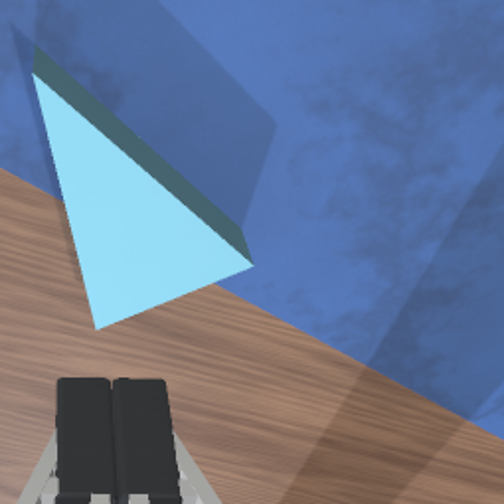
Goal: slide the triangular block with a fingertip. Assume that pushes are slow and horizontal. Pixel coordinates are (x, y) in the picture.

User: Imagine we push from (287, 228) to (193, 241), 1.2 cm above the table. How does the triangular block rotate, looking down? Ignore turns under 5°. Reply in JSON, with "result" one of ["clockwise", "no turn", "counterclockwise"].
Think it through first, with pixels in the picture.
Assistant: In the picture, it goes mostly left.
The center of mass is at (130, 216).
The push's line passes below the center of mass.
Pushing left, below the center of mass, turns it clockwise.
Answer: {"result": "clockwise"}
